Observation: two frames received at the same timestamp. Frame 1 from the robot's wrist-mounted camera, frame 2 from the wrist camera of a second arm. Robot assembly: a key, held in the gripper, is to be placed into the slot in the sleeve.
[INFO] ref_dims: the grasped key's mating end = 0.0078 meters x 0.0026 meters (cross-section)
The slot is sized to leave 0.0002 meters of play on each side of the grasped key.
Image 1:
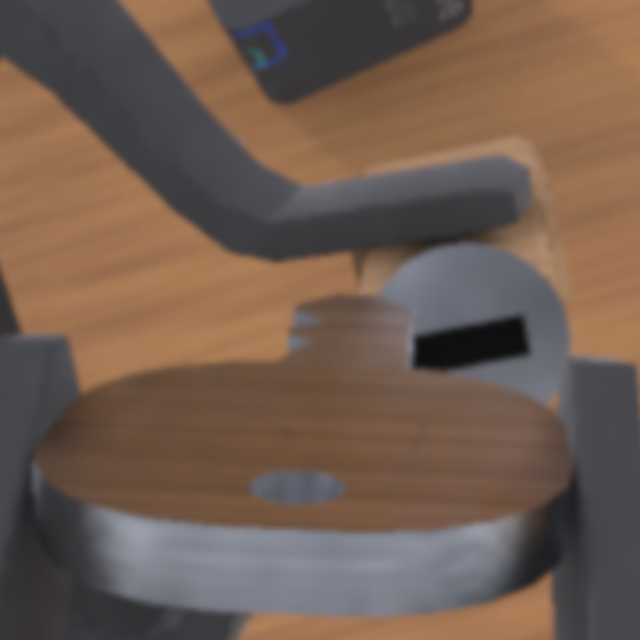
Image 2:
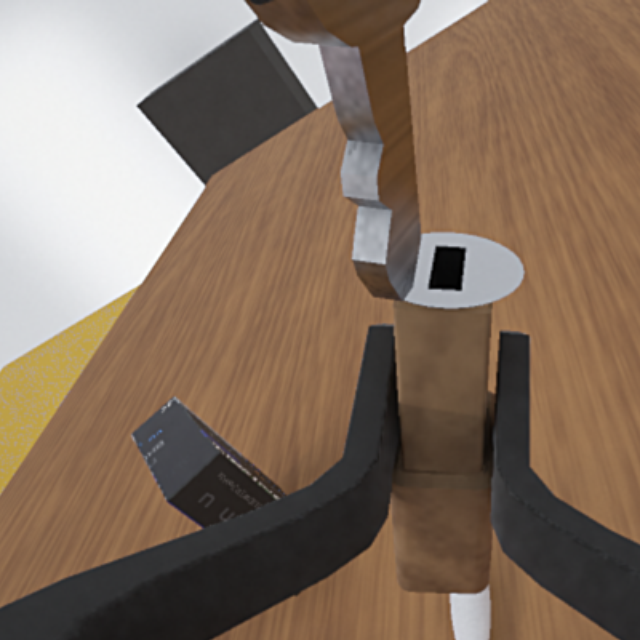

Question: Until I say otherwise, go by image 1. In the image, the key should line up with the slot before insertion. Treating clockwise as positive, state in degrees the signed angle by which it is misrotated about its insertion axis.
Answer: +14°

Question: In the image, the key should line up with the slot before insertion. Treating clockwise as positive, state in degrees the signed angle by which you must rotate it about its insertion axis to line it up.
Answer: -14°

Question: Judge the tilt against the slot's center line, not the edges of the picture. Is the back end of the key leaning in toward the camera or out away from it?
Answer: toward

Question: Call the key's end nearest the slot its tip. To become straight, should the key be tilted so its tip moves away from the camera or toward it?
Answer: It should be tilted so its tip moves toward the camera.

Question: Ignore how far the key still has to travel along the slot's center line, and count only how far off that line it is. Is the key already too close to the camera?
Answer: Yes

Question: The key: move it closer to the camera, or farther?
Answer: Farther

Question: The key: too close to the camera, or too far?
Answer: Too close

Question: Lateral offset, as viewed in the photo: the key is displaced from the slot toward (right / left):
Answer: Left
